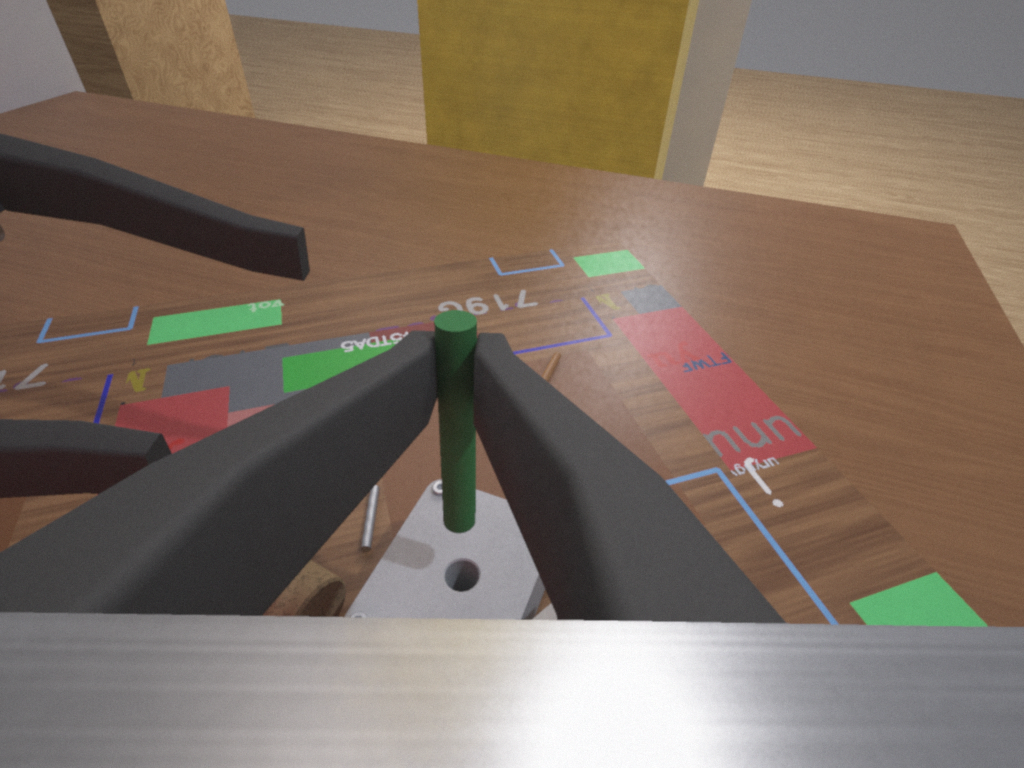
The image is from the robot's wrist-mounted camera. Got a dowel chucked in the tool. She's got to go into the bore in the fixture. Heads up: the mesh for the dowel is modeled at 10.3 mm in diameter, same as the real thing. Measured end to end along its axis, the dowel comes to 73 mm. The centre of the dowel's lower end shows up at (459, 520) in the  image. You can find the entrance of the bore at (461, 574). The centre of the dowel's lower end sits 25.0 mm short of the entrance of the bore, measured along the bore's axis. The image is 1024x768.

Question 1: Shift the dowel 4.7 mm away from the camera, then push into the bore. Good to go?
Not yet. That move goes the wrong way. Tilt the dowel's top 5° toward the camera, pivoting on its tip. Move the dowel 4.7 mm toward the camera. Then slide it straight in.
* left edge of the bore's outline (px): (444, 576)
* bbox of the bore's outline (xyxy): [444, 559, 479, 591]
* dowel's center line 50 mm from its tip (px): (457, 395)
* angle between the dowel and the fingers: 71°
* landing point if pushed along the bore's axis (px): (461, 562)
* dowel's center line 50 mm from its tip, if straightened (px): (453, 407)
